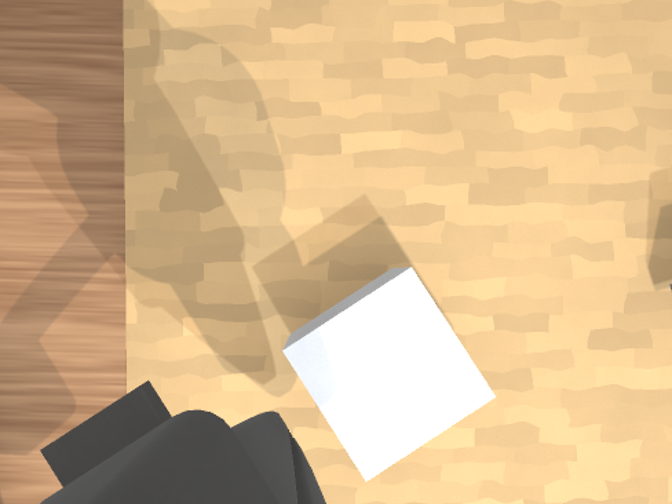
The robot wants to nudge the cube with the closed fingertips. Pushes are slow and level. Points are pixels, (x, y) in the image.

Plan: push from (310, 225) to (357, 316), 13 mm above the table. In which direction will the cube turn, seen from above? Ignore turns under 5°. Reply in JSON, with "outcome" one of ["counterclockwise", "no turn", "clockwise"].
{"outcome": "no turn"}
